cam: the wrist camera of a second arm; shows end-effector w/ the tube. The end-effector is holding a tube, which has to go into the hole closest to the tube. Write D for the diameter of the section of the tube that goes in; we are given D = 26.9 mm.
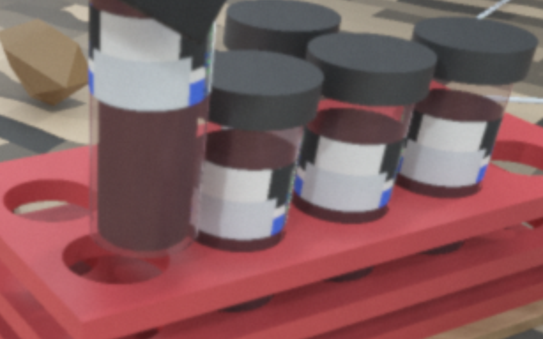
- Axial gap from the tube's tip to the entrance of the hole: 7.2 mm
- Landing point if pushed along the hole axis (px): (141, 259)
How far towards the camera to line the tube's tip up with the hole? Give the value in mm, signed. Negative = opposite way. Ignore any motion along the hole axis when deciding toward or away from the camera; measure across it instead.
-0.6
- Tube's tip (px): (143, 233)
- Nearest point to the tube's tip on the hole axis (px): (117, 231)
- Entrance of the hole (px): (115, 256)
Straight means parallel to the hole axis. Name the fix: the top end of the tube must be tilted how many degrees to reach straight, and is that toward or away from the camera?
2 degrees away from the camera
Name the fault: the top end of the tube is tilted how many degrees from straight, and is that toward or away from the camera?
2 degrees toward the camera
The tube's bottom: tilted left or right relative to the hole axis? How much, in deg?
1° right
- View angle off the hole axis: 61°
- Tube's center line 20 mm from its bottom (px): (146, 157)
